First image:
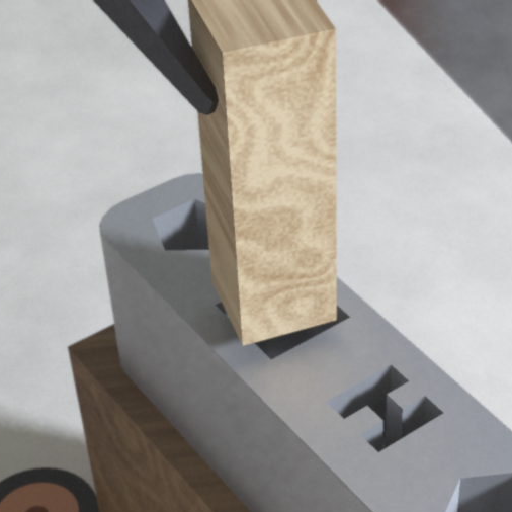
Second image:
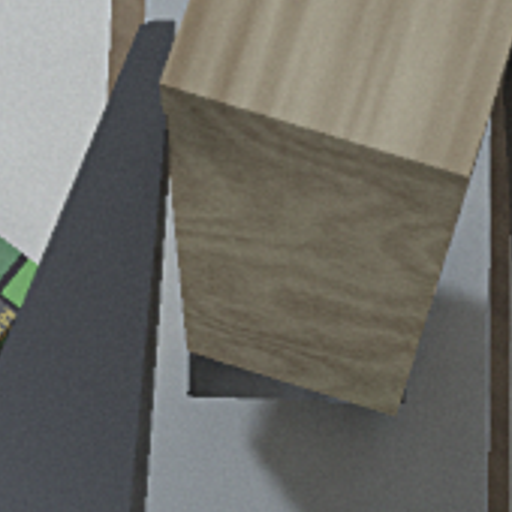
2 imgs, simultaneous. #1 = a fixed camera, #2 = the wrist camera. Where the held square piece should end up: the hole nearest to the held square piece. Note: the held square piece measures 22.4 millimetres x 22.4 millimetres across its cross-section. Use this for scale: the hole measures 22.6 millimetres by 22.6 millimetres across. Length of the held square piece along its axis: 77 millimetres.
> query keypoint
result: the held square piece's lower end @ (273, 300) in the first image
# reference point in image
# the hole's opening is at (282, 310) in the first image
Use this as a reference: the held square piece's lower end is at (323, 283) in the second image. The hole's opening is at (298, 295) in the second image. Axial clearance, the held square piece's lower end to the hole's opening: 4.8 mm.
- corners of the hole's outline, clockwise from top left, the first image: (215, 304), (293, 265), (350, 317), (271, 359)
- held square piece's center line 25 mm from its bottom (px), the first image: (269, 217)
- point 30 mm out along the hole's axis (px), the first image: (278, 212)
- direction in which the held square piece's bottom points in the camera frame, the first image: [-0.02, 0.73, 0.69]
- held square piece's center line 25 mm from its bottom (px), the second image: (333, 209)
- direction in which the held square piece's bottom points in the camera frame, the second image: [0.04, 0.24, 0.97]
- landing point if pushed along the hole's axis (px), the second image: (322, 295)
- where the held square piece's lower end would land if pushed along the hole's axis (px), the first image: (274, 315)

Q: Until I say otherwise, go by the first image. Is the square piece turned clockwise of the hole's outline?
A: Yes.

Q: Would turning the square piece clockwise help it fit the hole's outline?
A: No.

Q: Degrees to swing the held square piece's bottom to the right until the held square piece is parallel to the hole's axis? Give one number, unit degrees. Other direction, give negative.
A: 0

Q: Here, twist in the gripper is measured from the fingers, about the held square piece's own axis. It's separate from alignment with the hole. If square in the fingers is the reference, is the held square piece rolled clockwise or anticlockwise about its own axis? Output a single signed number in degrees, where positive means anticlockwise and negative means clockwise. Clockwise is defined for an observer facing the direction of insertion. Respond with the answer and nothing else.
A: -16

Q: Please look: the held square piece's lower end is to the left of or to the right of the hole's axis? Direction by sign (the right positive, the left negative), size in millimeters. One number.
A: -2.0

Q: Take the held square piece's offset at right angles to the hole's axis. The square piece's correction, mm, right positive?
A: 2.0 mm

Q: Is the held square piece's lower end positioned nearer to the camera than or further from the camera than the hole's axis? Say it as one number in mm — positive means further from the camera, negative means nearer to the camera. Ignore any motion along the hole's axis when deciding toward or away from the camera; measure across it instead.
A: -1.5

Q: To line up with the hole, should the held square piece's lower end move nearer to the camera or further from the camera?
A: further
